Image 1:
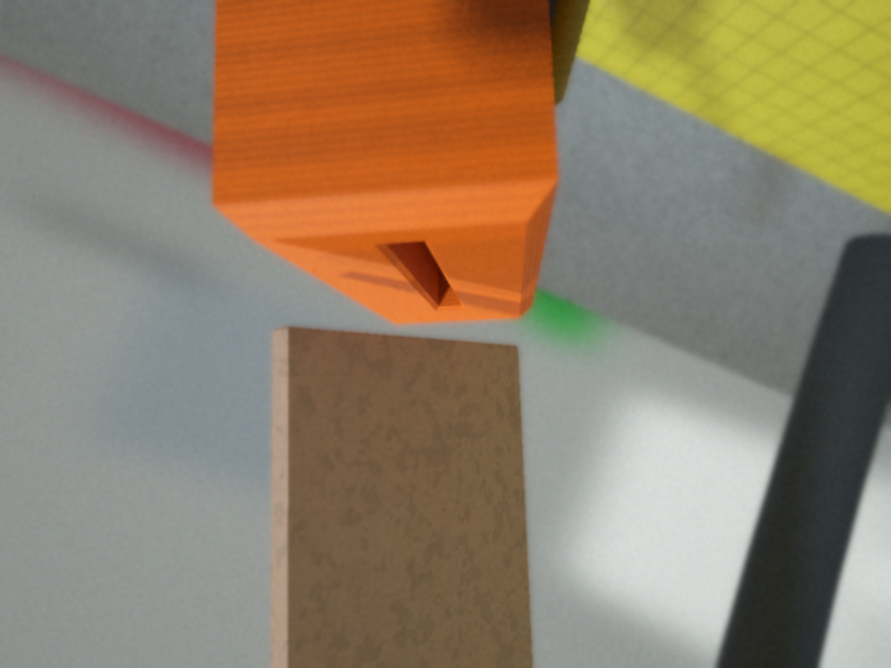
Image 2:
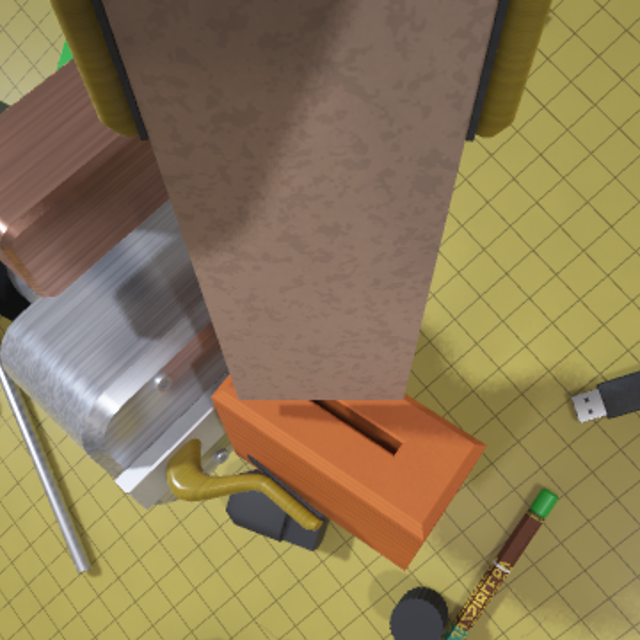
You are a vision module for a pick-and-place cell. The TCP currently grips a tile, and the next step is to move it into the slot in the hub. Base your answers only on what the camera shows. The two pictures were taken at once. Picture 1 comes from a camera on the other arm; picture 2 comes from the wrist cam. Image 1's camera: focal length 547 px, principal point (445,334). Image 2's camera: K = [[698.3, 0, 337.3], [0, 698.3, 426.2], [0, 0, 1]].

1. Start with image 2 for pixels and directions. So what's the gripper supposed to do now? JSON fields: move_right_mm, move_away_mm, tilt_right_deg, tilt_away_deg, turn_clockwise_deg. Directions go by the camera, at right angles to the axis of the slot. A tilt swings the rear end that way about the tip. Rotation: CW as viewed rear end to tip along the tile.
{"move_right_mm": 2.1, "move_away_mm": 0.2, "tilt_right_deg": 0, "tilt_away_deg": 0, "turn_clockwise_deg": 35}
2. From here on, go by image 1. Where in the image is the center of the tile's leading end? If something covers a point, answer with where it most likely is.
(419,338)
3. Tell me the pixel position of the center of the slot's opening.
(433,286)
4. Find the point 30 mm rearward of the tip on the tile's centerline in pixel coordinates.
(427,629)
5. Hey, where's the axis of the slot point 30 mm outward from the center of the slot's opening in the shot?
(441,563)
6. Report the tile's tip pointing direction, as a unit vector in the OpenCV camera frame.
[-0.03, -0.99, 0.11]
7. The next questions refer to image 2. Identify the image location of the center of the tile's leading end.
(321,394)
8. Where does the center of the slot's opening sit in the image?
(331,404)
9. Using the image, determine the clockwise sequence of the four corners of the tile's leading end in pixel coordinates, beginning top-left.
(239,389), (402,389), (403,400), (238,400)
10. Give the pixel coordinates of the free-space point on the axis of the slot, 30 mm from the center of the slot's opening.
(330,340)
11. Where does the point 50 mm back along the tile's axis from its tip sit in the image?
(314,256)
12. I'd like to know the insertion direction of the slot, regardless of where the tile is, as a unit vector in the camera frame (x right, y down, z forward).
[0.00, 0.34, 0.94]
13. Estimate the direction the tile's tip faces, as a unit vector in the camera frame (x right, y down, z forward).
[0.00, 0.34, 0.94]
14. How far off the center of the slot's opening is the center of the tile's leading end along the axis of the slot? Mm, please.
6 mm
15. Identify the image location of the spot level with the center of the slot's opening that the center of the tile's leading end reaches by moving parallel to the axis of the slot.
(321,405)
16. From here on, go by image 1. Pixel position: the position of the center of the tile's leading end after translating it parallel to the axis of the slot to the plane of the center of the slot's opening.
(418,283)
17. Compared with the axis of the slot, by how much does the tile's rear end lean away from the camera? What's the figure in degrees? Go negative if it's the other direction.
0
